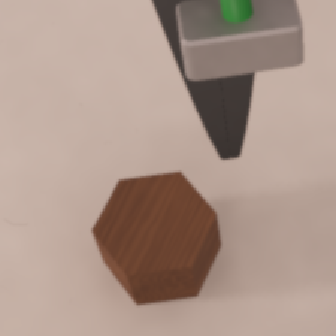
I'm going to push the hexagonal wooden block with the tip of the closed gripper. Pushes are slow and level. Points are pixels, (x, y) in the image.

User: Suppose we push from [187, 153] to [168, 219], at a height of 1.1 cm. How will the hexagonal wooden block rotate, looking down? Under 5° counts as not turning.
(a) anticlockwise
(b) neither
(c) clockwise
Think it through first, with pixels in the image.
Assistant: In the image, it goes mostly down.
The center of mass is at [158, 238]. Projected to the push's height, it's at [160, 246].
The push's line passes through the center of mass.
Pushing down, through the center of mass, slides it with almost no turn.
Answer: b
